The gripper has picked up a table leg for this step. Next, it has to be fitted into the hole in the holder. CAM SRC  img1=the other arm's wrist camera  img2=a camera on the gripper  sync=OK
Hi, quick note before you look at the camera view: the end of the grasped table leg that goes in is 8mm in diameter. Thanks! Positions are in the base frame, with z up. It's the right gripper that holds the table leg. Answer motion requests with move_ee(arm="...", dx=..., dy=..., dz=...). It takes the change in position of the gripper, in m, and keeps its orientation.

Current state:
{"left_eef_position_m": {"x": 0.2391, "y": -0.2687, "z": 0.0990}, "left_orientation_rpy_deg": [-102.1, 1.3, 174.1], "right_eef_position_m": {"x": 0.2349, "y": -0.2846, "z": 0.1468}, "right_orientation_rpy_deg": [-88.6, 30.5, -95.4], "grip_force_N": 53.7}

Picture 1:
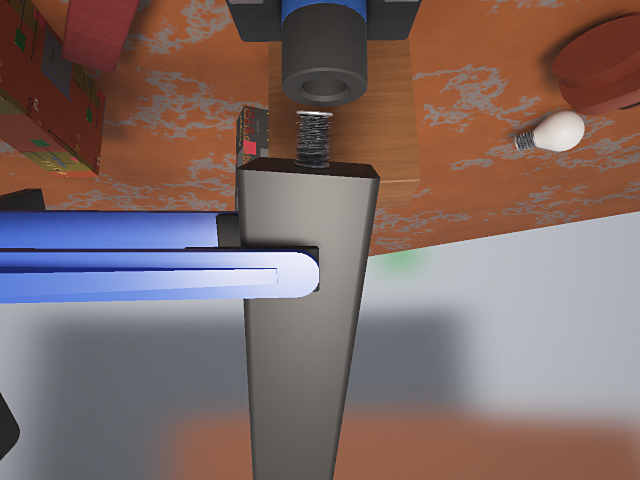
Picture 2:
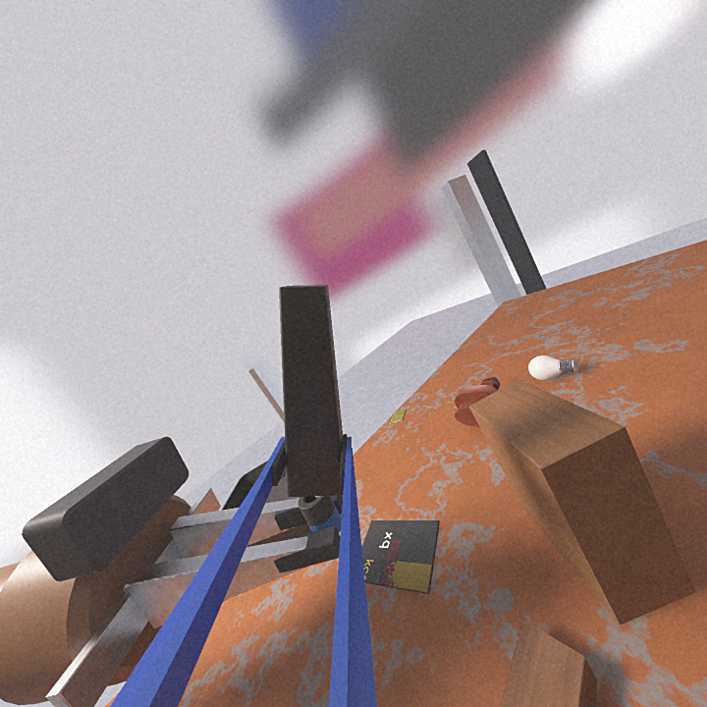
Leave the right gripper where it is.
move_ee(arm="right", dx=0.0000, dy=0.0000, dz=0.0000)
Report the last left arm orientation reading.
[-102.1, 1.3, 174.1]
